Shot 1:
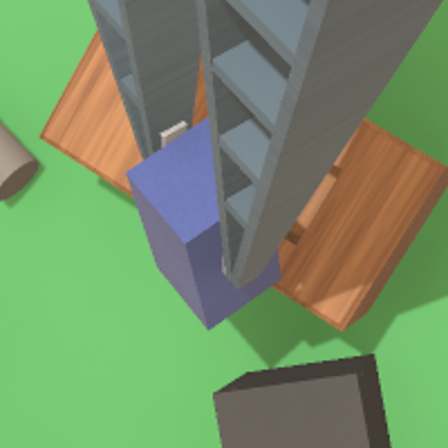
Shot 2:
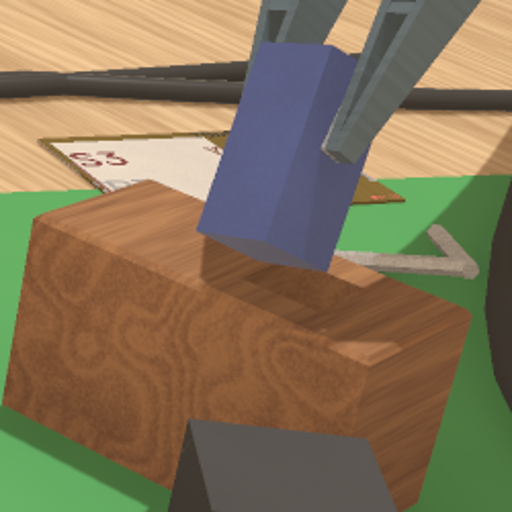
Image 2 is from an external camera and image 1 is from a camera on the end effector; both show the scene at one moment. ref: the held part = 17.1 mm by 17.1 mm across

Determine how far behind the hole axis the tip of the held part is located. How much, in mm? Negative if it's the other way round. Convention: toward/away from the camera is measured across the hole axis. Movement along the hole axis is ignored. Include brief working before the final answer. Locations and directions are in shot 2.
Leading end at [261, 251], hole at [304, 284]
Gap along the axis ≈ 11.3 mm
Pushed straight in, it lands at [247, 309]
Its miss has a component of 36.7 px toward the viewer
Scale that way ≈ 2.08 px/mm
Offset = 36.7 / 2.08 = 17.6 mm
Answer: -17.6
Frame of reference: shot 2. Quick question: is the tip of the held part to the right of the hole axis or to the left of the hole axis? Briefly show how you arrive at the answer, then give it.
Leading end at [261, 251], hole at [304, 284]
Gap along the axis ≈ 11.3 mm
Pushed straight in, it lands at [247, 309]
Its miss has a component of 49.3 px to the left
Scale that way ≈ 5.53 px/mm
Offset = 49.3 / 5.53 = 8.9 mm
Answer: Left
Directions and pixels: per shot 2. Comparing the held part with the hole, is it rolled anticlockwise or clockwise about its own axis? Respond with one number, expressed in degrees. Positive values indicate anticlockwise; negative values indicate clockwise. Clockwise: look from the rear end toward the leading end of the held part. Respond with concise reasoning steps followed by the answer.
Across its leading end, its midline runs from [227, 246] to [296, 257]
Matched to the hole, that would run from [219, 241] to [304, 261]
So it's rolled about 17° clockwise
Answer: -17
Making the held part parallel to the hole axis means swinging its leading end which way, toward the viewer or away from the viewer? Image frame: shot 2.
Away
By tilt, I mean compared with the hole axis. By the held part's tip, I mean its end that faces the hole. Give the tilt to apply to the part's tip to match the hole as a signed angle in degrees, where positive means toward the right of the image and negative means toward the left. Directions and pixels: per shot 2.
+5°
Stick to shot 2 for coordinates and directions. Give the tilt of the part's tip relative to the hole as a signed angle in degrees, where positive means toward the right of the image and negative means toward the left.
-5°
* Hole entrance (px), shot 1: [281, 185]
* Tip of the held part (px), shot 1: [218, 273]
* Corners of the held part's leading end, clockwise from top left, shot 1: [156, 267], [227, 218], [281, 279], [208, 331]
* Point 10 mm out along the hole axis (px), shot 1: [271, 184]
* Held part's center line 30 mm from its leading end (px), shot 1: [201, 195]
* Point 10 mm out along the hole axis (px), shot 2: [316, 234]
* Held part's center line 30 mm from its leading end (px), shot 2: [316, 91]
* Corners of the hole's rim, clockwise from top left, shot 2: [240, 277], [290, 257], [368, 290], [319, 312]
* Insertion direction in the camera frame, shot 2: [-0.12, 0.86, 0.49]
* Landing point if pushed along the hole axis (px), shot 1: [232, 269]
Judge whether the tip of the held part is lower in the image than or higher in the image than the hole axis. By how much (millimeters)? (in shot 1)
Lower, 17.0 mm
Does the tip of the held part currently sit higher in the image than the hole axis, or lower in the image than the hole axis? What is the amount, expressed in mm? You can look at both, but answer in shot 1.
Lower, 17.0 mm
